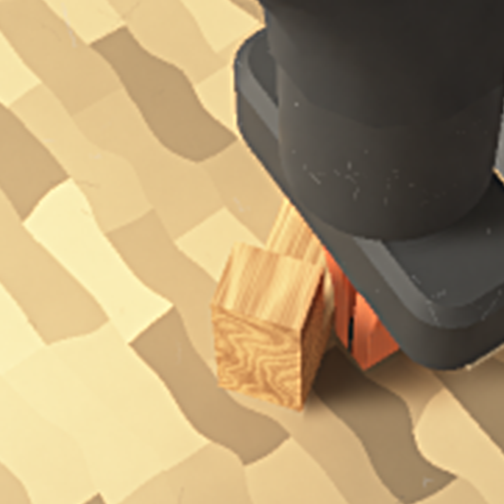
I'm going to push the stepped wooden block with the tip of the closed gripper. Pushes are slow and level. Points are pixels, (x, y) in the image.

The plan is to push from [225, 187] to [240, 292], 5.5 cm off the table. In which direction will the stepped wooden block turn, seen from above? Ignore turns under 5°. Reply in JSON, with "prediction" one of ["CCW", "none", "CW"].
{"prediction": "CCW"}
